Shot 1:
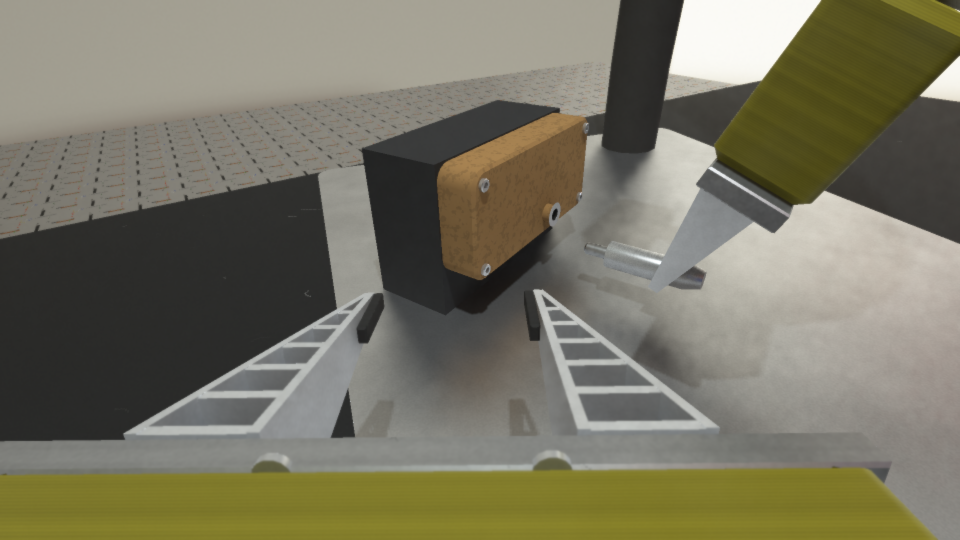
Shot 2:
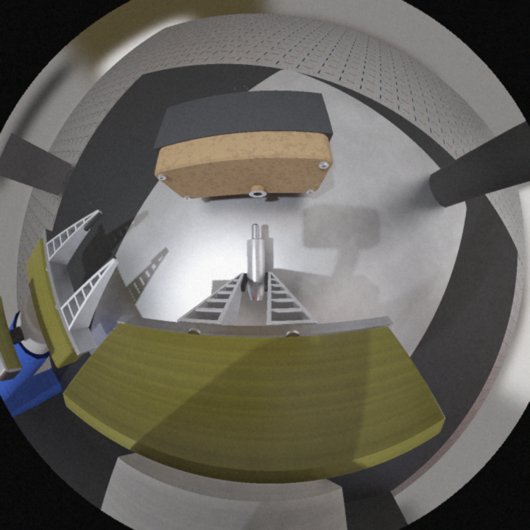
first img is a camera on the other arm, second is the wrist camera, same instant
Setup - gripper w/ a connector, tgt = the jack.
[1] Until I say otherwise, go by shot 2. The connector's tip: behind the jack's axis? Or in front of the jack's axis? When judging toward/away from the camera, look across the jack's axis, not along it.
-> Behind
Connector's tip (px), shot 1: (585, 247)
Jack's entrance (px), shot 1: (554, 214)
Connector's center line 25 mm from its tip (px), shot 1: (640, 262)
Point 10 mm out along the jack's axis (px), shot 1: (574, 219)
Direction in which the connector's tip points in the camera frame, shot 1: [-0.82, -0.28, 0.50]
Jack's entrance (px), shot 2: (257, 194)
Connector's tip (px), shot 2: (255, 224)
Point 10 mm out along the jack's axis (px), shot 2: (257, 208)
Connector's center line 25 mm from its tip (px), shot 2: (255, 261)
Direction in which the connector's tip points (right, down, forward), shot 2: [-0.02, -1.00, 0.02]
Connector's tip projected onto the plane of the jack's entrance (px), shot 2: (255, 200)
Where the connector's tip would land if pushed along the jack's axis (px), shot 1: (550, 237)
